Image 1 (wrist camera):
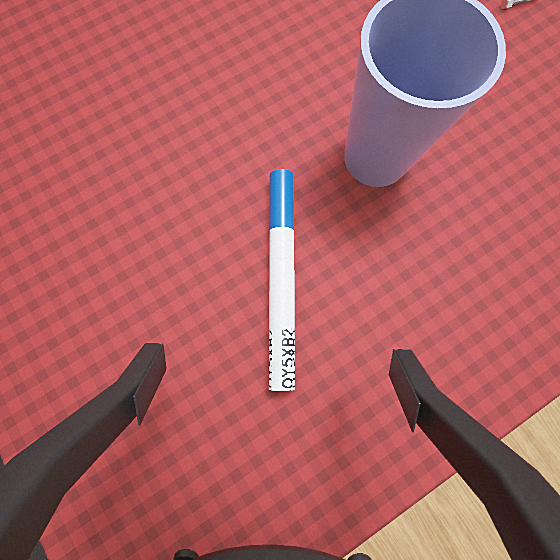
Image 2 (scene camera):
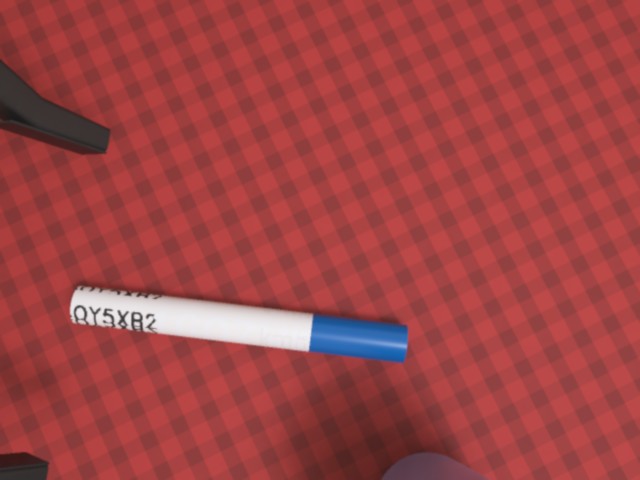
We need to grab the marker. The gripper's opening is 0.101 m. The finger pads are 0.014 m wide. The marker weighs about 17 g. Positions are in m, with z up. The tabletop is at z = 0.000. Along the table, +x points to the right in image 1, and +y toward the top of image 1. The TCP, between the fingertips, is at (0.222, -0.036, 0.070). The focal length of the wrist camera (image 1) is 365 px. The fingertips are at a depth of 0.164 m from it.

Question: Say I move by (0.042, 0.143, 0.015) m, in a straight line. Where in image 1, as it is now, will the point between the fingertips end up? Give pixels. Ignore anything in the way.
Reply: (364, 58)

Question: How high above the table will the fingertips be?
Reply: 0.085 m

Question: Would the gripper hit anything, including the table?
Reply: Yes.
